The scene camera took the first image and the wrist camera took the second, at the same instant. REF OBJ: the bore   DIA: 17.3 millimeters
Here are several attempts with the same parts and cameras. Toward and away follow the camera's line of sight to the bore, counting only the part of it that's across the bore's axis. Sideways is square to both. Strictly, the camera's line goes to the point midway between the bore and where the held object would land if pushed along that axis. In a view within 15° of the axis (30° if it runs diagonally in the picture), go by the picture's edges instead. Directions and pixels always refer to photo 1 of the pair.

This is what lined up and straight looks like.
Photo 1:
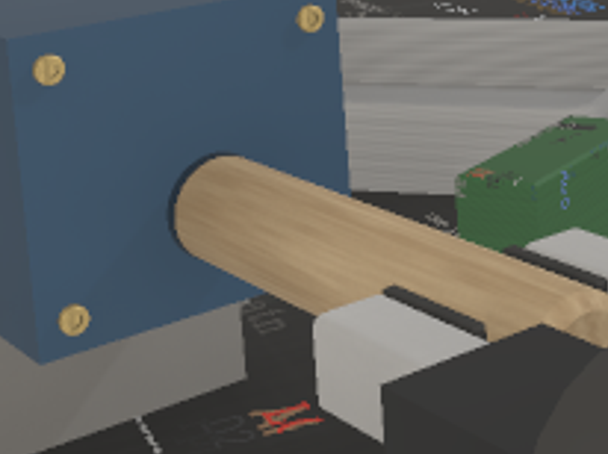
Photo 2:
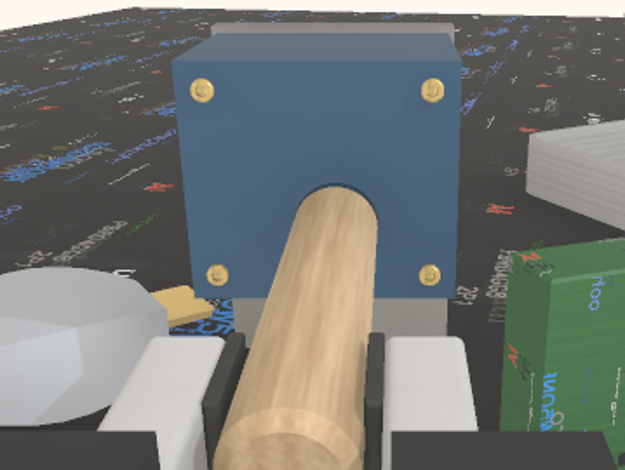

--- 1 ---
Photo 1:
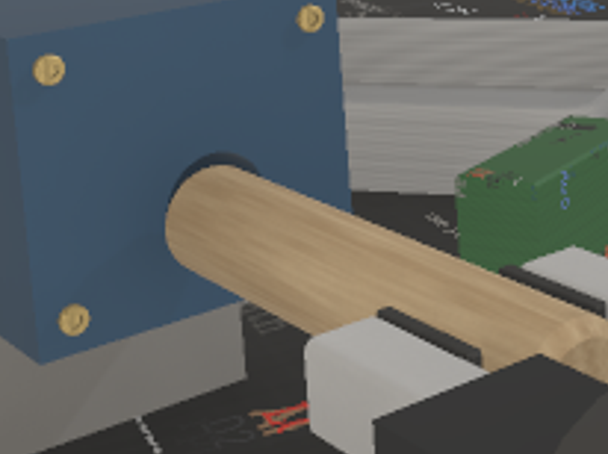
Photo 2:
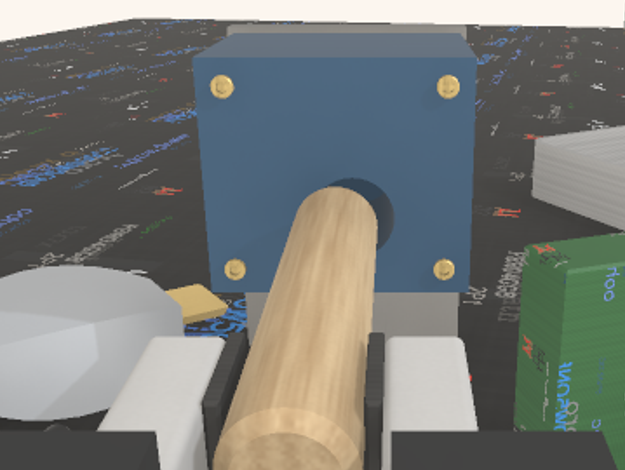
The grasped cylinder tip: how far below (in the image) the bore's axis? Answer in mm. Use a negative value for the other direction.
1.9
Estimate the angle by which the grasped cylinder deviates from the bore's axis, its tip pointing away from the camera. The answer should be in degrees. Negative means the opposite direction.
0

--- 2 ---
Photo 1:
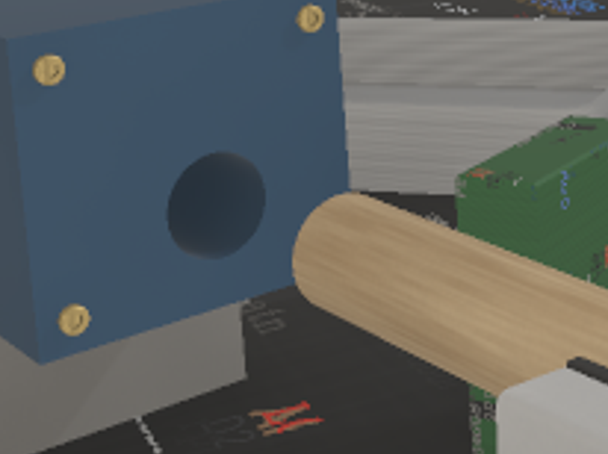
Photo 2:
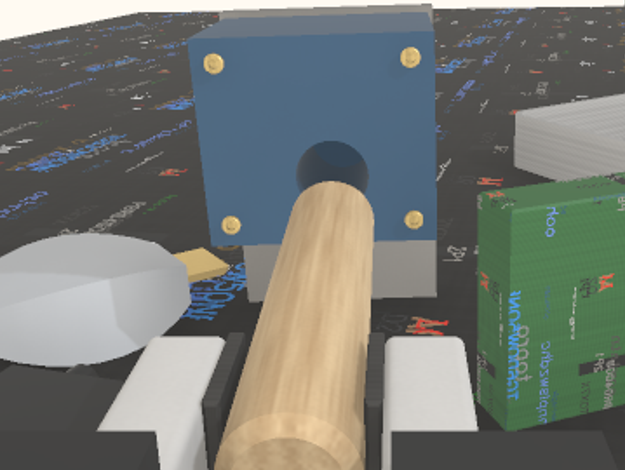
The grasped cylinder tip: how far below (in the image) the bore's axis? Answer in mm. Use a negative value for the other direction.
-1.2
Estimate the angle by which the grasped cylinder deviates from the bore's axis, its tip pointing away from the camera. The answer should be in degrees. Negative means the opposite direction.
-1
